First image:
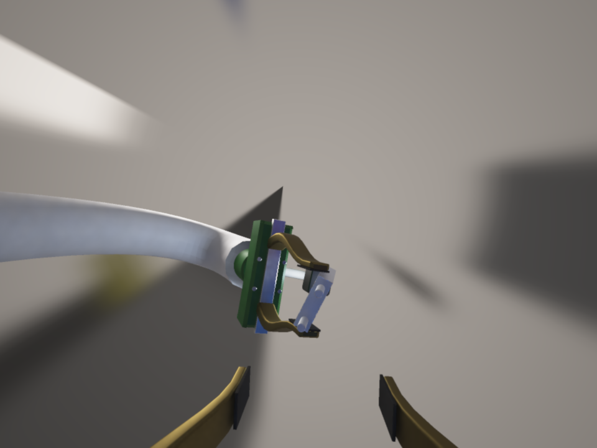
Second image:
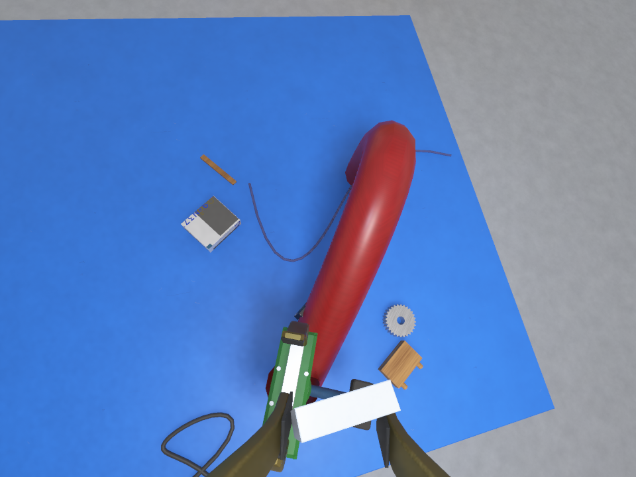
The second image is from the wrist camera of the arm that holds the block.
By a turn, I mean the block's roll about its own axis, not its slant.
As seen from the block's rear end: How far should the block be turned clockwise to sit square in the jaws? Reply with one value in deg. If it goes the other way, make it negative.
19

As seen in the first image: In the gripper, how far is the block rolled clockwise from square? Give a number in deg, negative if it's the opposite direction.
19

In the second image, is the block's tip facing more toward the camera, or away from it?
away

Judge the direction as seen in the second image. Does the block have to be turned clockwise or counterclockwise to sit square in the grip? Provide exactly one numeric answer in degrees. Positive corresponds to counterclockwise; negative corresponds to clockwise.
-19

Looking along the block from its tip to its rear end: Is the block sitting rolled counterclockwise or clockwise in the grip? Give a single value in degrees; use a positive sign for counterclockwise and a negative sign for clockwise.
-19
